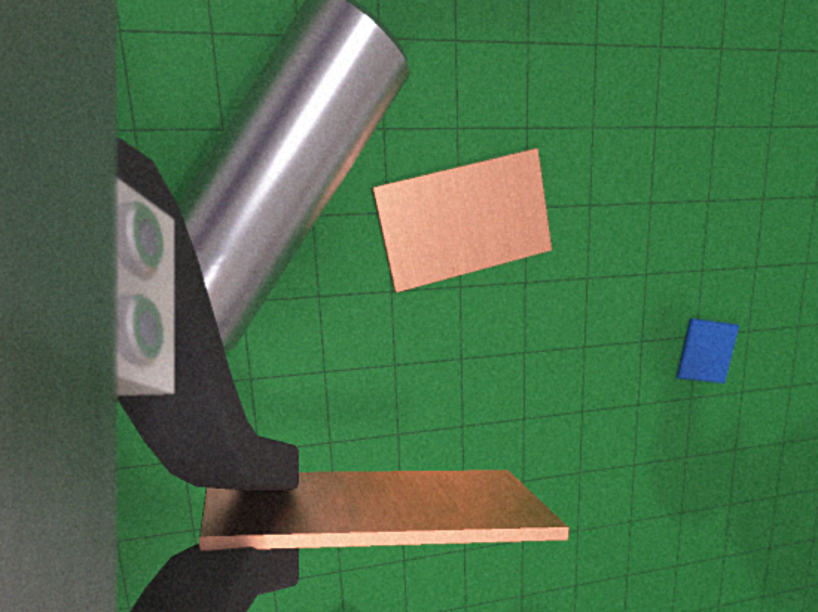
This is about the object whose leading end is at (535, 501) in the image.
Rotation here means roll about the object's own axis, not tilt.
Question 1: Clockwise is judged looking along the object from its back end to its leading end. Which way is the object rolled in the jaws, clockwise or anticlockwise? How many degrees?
20 degrees clockwise
